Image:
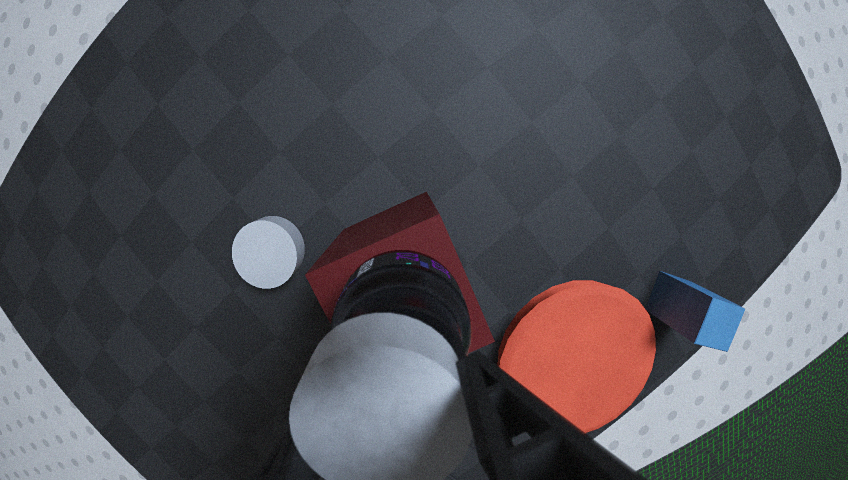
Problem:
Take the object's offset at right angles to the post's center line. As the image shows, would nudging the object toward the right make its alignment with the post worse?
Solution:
No
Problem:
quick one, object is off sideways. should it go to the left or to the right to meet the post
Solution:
to the right
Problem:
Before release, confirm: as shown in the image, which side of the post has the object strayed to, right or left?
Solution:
Left
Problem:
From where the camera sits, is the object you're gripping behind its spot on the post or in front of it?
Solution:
Behind
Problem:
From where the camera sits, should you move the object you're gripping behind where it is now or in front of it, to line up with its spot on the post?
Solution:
In front
